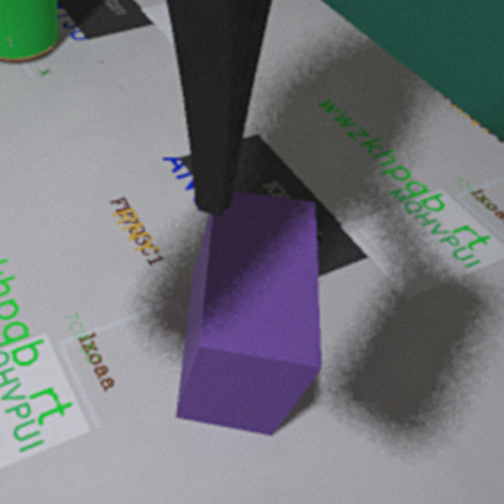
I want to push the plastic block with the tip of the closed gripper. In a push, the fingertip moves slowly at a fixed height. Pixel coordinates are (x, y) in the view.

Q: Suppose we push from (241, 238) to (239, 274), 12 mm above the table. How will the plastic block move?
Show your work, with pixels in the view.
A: In the view, it goes mostly down.
The center of mass is at (243, 312). Projected to the push's height, it's at (234, 334).
The push's line passes through the center of mass.
Pushing down, through the center of mass, slides it with almost no turn.
Answer: It slides along with almost no turn.
